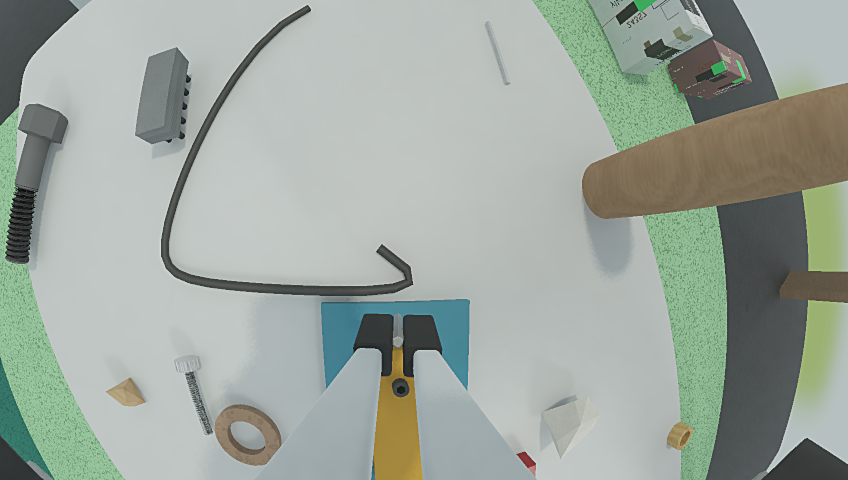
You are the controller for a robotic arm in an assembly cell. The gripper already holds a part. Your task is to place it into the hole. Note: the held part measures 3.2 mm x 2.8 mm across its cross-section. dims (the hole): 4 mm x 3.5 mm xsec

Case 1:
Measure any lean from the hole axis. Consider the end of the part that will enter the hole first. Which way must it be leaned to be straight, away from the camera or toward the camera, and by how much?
Toward the camera, 5°
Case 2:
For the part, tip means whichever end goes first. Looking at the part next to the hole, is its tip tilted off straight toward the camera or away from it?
Its tip is tilted off away from the camera.
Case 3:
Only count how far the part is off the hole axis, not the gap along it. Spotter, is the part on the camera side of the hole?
Yes
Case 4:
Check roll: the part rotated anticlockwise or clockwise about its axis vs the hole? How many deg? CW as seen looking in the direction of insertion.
Can't tell exactly from this view: probably between 21 deg clockwise and 12 deg anticlockwise. A closer look or another angle would help.
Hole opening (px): [401, 390]
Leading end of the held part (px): [397, 317]
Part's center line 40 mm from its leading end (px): [398, 340]
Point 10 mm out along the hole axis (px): [404, 400]
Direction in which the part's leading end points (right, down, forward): [-0.08, 0.08, 0.99]
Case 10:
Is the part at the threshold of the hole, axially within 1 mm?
Yes
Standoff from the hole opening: 0 mm
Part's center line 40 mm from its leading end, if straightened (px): [415, 347]
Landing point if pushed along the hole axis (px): [397, 316]
